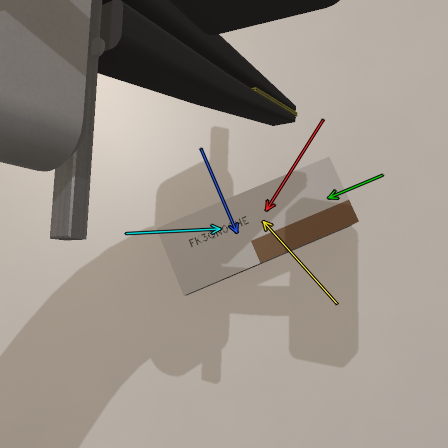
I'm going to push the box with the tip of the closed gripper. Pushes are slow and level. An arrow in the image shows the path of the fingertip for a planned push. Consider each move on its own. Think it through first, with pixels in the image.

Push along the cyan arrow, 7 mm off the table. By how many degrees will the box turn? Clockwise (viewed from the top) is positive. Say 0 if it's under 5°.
Center of mass: (256, 227)
Path: (126, 233) to (219, 228)
Looking along the push, its line passes 1 mm left of the center of mass.
That leaves almost no lever to turn it.
Answer: 0

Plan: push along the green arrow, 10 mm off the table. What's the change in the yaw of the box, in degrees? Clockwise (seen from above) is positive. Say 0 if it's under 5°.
Center of mass: (256, 227)
Path: (382, 175) to (328, 197)
The line of the push goes through the center of mass.
That leaves almost no lever to turn it.
Answer: 0
